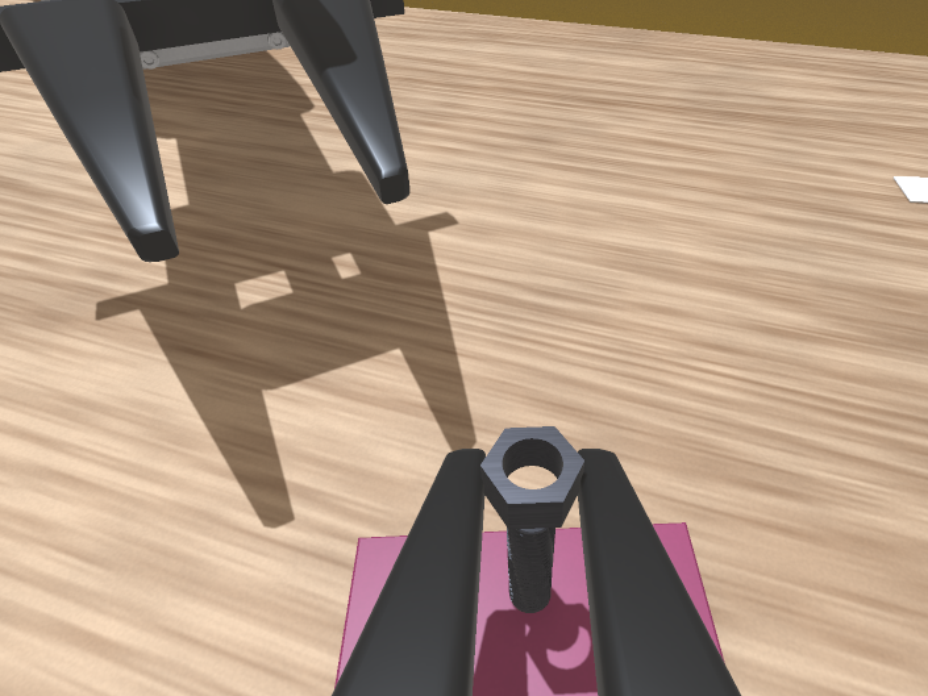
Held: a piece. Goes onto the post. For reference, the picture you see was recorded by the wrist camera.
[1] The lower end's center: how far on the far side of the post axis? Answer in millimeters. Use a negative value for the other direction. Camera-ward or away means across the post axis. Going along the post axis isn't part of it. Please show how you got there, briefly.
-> Lower end at (532, 490), post at (531, 510)
Gap along the axis ≈ 6.6 mm
Pushed straight on, it lands at (531, 514)
Its miss has a component of 3.5 px closer to the camera
Scale that way ≈ 5.73 px/mm
Offset = 3.5 / 5.73 = 0.6 mm
Answer: -0.6
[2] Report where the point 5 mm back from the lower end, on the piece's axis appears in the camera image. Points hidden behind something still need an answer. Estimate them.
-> (532, 470)
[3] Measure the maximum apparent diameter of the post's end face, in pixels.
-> 49
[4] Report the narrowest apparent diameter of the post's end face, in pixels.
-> 43
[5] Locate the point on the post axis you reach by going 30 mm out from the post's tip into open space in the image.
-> (533, 379)
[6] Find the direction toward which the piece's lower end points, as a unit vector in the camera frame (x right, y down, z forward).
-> [0.00, 0.75, 0.66]
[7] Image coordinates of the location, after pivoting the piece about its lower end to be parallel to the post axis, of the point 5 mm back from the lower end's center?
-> (532, 470)
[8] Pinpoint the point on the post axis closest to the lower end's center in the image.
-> (531, 486)
